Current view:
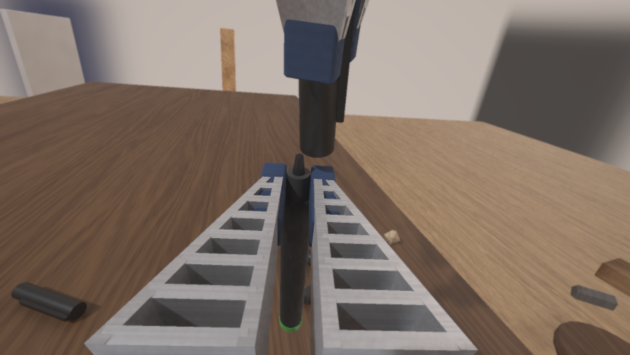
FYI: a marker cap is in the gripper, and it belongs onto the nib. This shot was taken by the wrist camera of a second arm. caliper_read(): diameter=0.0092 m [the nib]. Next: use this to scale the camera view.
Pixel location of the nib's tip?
[299, 155]
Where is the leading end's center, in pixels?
[316, 147]
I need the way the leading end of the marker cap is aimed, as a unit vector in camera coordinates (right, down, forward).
[-0.02, 0.75, 0.66]
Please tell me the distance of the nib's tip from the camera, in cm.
9.6 cm
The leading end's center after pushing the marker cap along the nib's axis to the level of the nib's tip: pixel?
[316, 150]
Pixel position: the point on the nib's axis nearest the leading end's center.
[299, 152]
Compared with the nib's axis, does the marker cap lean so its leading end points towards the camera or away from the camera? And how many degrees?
Away, 5.1°
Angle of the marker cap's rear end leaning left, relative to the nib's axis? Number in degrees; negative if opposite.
+3.2
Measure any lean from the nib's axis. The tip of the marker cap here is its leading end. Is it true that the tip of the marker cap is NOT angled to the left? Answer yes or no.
yes
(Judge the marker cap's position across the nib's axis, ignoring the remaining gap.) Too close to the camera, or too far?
Too far.
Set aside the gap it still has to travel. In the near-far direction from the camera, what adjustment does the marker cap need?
Move it nearer the camera.
